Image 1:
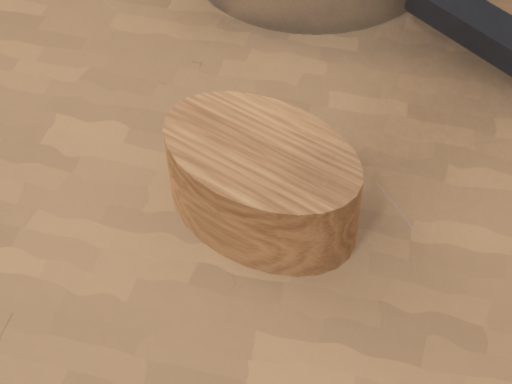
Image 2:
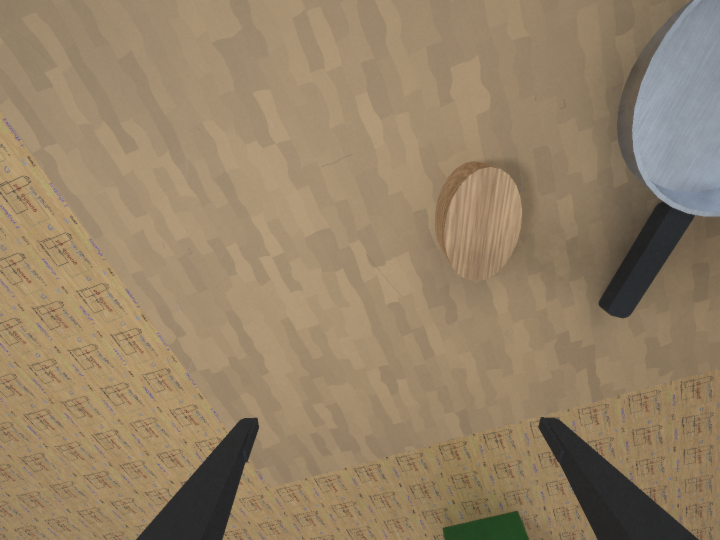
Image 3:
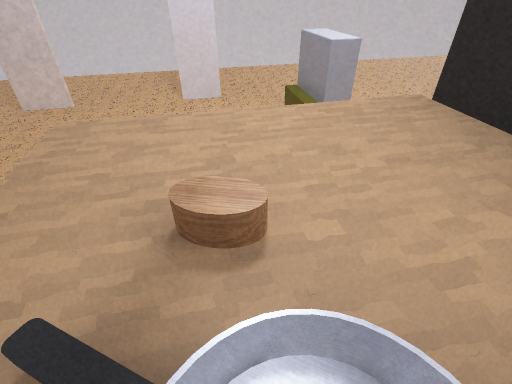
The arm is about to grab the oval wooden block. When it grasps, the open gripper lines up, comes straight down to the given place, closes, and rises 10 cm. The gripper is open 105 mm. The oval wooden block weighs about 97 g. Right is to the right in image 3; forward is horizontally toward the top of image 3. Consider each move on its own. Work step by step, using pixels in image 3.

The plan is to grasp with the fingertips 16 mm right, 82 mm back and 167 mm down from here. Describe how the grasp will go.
Open fingertips: (200, 239) and (231, 168)
Their height above the table: 35 mm
Way in: clear.
The fingers overlap it by 5 mm from their tips.
Width at the pads: 57 mm
Once gripped, the pads press on it head-on.
Weight: about 97 g
Center of mass: (219, 210), 3 mm horizontally from the middle of where it's gripped
The pads can hold that.
Answer: It's held firmly, and lifts cleanly.

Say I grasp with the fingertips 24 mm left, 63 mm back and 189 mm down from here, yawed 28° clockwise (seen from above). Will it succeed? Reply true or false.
Open fingertips: (137, 234) and (218, 180)
Their height above the table: 12 mm
Way in: clear.
The fingers overlap it by 28 mm from their tips.
They only catch its edge, so the first finger pushes it aside.
Answer: false
